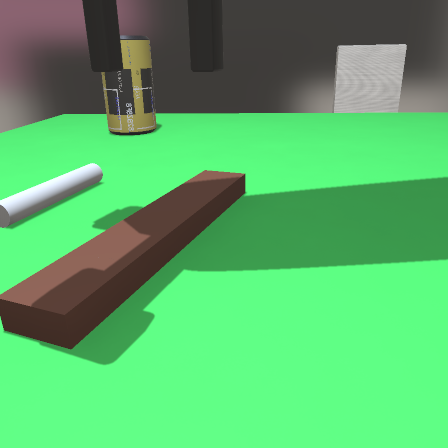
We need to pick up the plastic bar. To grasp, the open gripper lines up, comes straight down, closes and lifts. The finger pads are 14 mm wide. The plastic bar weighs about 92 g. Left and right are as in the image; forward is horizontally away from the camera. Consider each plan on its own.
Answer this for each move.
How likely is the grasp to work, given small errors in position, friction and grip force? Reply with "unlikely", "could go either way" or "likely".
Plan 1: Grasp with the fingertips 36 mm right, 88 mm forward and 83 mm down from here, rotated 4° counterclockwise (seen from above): unlikely
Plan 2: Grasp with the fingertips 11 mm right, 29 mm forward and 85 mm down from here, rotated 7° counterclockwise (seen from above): likely
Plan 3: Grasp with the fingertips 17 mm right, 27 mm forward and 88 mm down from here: likely
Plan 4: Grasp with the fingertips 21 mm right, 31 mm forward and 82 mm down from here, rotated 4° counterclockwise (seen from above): likely
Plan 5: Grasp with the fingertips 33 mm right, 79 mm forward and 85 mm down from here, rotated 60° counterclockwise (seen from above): unlikely
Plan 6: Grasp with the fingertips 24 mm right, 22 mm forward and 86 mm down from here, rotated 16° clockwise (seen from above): unlikely
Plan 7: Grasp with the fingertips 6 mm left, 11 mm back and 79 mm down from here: could go either way
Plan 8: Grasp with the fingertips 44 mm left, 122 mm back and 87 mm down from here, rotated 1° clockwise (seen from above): unlikely
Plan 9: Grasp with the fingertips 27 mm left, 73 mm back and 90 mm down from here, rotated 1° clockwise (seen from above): likely
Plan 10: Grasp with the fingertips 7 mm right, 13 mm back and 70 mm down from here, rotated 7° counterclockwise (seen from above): unlikely
